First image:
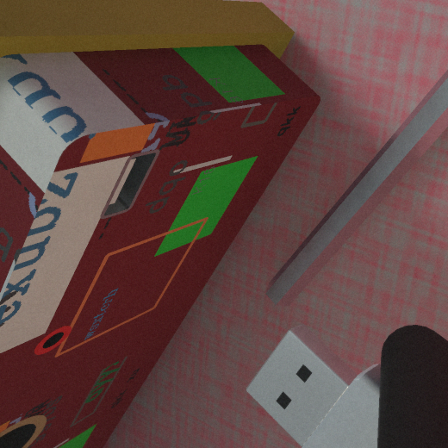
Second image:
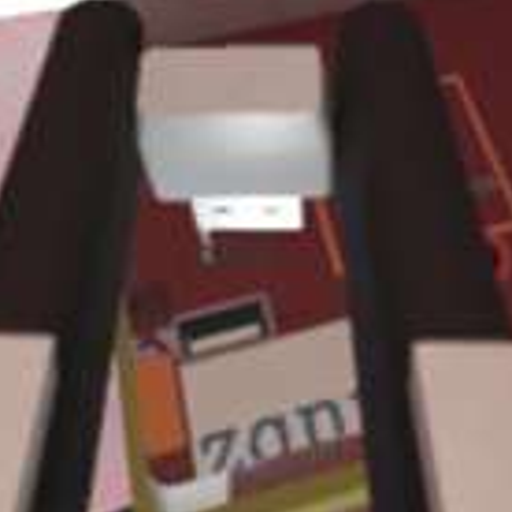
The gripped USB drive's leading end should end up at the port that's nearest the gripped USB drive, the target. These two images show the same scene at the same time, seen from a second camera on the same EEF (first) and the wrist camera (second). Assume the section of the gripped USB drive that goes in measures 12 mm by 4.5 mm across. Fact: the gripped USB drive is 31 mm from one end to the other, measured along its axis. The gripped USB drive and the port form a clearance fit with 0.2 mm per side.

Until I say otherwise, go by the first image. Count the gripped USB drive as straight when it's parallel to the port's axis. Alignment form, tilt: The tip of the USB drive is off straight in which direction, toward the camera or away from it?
The tip is off straight by 6° away from the camera.

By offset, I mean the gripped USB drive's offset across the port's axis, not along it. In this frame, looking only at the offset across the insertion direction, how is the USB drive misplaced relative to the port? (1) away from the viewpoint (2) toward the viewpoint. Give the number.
1

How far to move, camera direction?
2.6 mm toward the camera.

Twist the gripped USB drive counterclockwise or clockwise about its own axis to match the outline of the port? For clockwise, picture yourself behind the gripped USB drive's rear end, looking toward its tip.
Counterclockwise
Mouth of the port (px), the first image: x=129, y=184
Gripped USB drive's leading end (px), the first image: x=274, y=356
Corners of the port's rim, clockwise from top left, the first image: x=131, y=157, x=156, y=152, x=128, y=208, x=103, y=216
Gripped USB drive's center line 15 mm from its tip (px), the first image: x=347, y=428
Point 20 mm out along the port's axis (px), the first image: x=216, y=274
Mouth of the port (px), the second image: x=223, y=329
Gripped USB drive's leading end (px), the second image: x=250, y=208
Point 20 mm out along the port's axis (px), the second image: x=223, y=270
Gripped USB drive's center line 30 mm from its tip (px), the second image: x=230, y=85
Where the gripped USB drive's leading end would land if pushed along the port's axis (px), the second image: x=246, y=319
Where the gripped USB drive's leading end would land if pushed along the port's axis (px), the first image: x=124, y=198

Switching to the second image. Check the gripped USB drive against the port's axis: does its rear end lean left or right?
Left

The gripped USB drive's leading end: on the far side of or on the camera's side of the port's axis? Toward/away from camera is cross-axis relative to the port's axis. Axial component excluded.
Far side

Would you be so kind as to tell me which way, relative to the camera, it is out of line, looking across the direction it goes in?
Away from the camera
